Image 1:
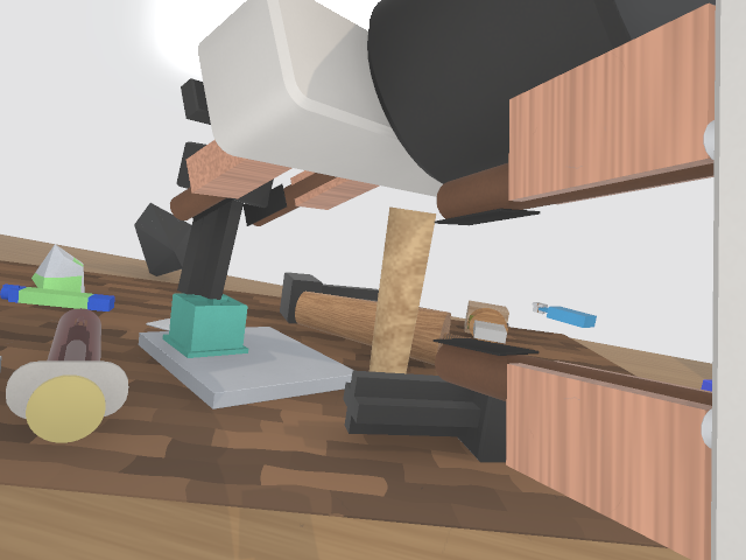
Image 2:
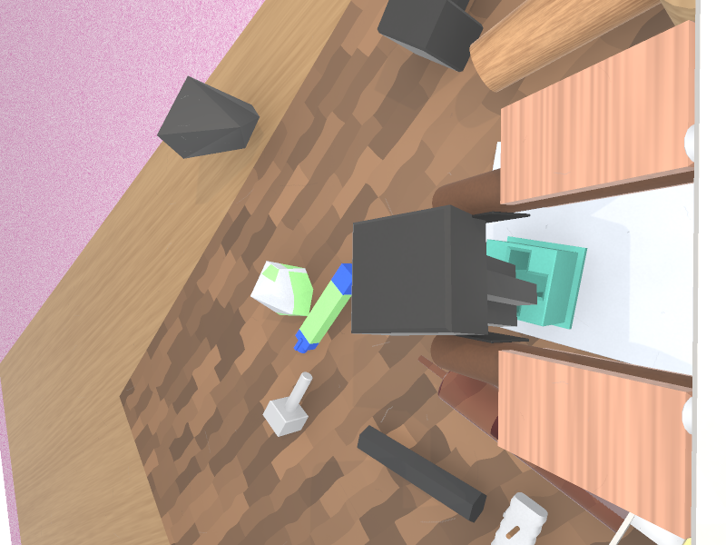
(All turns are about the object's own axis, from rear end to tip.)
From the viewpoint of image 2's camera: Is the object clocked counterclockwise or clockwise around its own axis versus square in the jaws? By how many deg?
5 degrees counterclockwise
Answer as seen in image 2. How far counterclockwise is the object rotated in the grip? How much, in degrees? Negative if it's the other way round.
5
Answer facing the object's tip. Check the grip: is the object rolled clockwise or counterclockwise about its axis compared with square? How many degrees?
5 degrees clockwise
